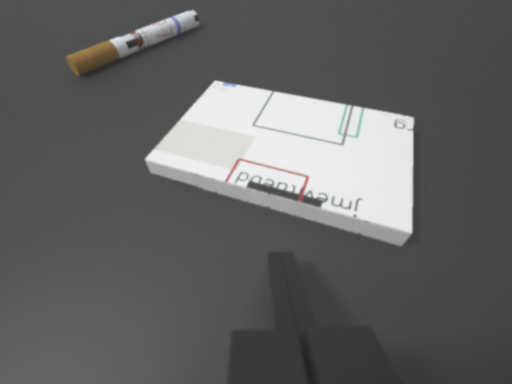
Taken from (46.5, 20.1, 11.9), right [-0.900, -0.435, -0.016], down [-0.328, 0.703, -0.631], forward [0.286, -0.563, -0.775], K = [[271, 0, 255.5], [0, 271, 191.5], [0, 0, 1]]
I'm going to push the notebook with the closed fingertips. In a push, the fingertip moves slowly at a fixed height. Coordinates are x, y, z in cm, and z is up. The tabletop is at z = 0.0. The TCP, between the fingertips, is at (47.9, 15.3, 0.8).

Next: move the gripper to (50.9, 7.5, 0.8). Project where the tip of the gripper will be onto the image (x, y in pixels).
(282, 139)

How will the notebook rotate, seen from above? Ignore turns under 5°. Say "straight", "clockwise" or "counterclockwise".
straight
